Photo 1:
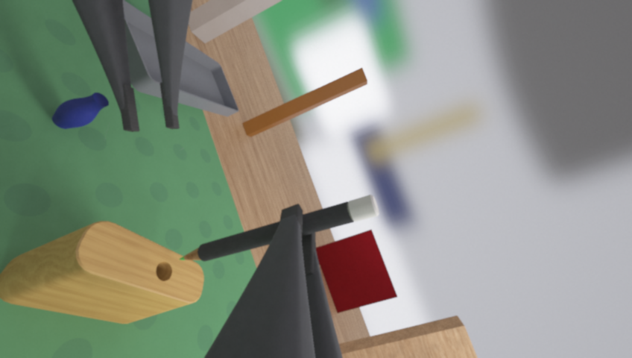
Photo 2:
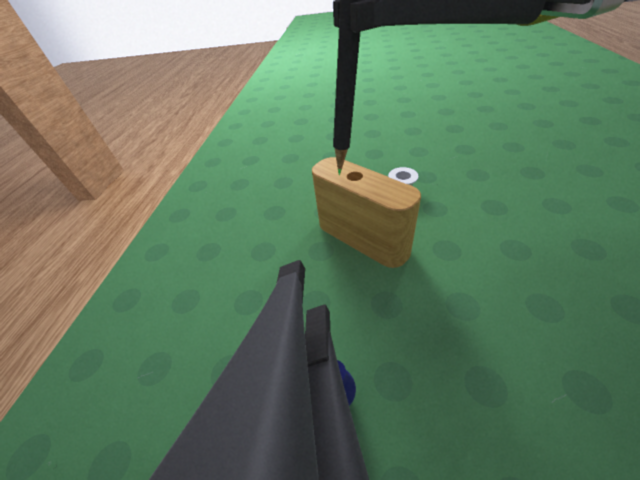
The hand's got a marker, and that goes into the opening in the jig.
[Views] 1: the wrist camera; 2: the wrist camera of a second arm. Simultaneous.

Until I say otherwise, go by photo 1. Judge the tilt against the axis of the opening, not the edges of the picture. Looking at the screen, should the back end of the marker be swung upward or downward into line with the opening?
upward
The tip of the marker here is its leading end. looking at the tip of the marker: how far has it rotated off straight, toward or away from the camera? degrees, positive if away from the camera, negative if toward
+7°
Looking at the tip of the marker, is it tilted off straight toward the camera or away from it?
Away
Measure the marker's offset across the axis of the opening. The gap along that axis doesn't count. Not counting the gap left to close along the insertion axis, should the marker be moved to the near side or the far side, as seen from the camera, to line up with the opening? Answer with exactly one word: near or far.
near
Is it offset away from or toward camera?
Away
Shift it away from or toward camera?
Toward
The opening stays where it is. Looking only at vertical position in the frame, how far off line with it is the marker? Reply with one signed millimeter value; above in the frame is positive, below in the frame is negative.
+4.1 mm
